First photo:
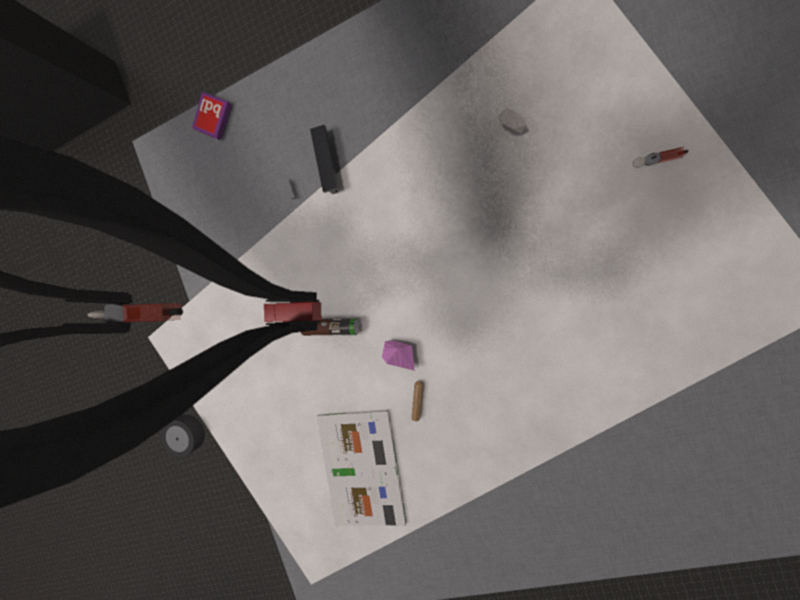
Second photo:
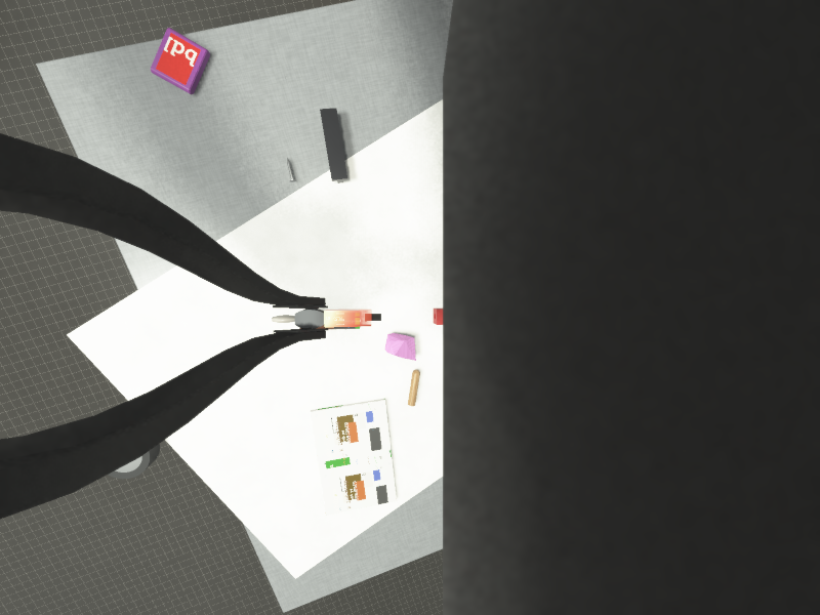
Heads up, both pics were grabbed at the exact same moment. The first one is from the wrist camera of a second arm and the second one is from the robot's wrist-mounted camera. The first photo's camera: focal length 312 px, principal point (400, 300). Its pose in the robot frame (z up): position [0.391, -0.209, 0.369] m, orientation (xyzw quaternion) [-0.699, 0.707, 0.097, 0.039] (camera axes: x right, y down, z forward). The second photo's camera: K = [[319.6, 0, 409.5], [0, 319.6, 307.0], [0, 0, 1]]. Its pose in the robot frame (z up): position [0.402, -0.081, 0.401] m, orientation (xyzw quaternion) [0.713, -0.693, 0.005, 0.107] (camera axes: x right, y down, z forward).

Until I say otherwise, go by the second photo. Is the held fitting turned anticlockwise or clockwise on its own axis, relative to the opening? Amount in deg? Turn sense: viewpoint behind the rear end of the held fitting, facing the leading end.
Can't tell exactly from this view: probably between 20 degrees clockwise and 28 degrees anticlockwise. A closer look or another angle would help.
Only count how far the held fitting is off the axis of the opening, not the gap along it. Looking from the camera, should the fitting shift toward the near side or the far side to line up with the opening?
Far side
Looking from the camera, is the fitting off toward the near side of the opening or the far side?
Near side
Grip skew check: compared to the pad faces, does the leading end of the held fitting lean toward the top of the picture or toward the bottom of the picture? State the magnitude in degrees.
0 degrees
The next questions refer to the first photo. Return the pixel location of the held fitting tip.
(180, 311)
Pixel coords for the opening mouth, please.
(269, 312)
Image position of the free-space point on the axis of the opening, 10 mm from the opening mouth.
(251, 313)
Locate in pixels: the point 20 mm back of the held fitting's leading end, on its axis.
(142, 312)
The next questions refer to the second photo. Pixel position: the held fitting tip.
(381, 317)
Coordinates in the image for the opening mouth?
(434, 316)
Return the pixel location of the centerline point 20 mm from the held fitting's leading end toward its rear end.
(336, 317)
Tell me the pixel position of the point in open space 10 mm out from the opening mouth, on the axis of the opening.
(416, 316)
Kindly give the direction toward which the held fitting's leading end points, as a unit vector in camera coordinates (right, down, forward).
[0.99, -0.01, 0.13]
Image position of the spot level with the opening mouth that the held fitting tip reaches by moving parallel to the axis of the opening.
(443, 316)
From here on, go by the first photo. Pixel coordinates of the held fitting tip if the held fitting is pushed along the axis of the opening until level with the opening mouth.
(239, 309)
